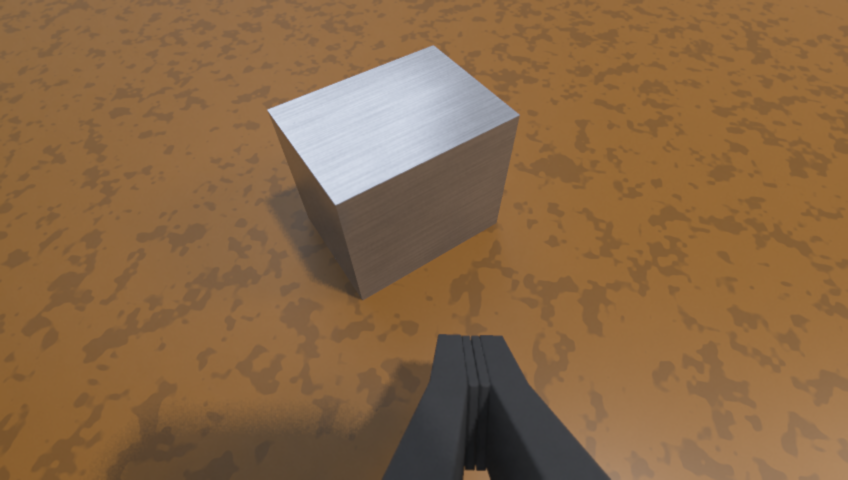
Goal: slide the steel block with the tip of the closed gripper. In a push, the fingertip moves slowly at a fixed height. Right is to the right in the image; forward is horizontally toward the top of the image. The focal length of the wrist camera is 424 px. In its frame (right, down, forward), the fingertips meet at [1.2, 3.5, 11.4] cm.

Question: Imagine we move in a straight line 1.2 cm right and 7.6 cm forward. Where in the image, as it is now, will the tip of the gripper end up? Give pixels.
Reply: [488, 166]

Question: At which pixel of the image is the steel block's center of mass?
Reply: [397, 174]

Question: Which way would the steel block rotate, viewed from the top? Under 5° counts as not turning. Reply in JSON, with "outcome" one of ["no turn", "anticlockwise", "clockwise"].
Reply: {"outcome": "anticlockwise"}
